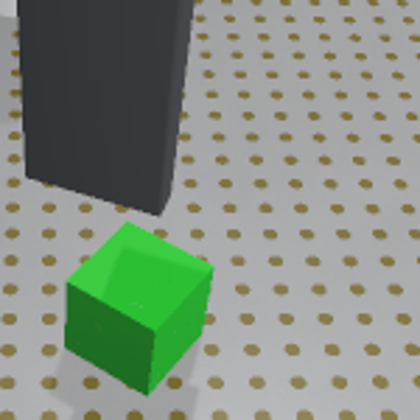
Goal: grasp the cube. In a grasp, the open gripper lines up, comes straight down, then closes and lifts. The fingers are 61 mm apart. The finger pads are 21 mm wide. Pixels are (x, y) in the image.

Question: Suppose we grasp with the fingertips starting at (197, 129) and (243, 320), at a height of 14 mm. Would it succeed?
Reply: No
